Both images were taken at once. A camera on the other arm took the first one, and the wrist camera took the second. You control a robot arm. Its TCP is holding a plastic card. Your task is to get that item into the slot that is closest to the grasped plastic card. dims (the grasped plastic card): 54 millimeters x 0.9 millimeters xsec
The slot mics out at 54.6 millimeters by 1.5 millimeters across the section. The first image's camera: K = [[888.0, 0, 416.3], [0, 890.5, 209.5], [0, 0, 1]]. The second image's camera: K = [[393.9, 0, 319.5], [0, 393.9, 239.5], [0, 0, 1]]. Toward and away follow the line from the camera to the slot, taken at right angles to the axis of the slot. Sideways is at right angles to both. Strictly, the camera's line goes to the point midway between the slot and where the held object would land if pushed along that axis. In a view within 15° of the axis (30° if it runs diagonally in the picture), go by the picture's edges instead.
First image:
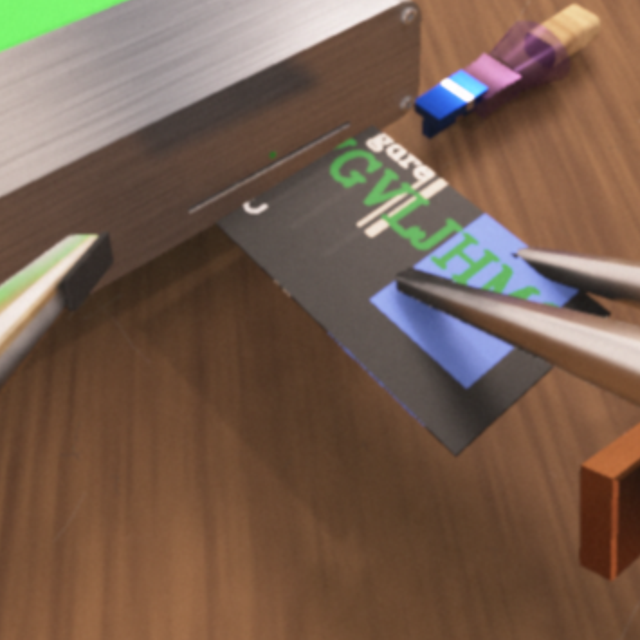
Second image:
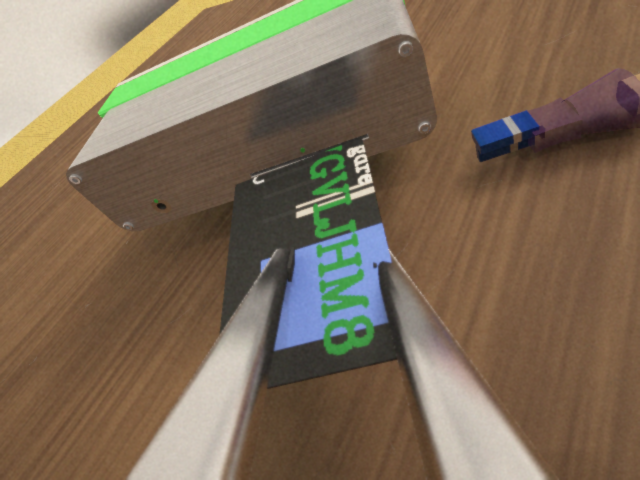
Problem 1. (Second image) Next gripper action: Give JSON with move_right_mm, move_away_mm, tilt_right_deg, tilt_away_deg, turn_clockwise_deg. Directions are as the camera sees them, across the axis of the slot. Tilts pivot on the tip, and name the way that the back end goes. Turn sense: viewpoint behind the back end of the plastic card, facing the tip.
{"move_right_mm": 3.9, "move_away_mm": 6.9, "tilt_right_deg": -4, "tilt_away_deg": -1, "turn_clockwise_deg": 0}

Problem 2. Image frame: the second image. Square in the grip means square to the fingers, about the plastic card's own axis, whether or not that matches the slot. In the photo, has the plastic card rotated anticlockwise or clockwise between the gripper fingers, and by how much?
It has rotated 19.7° anticlockwise between the fingers.

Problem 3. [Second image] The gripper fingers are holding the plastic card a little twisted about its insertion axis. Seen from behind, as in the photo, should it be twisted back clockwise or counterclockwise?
Clockwise
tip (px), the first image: (298, 171)
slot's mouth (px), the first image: (273, 164)
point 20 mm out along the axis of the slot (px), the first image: (315, 204)
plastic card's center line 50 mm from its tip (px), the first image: (427, 284)
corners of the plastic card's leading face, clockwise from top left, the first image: (219, 219), (368, 126), (368, 129), (220, 221)
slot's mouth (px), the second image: (306, 156)
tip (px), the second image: (296, 162)
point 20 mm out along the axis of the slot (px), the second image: (305, 187)
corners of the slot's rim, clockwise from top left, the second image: (251, 174), (365, 135), (366, 138), (253, 176)
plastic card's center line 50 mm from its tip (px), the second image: (301, 264)
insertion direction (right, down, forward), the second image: [0.00, -0.75, 0.67]
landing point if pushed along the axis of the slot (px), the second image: (297, 142)
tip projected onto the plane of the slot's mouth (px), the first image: (269, 144)
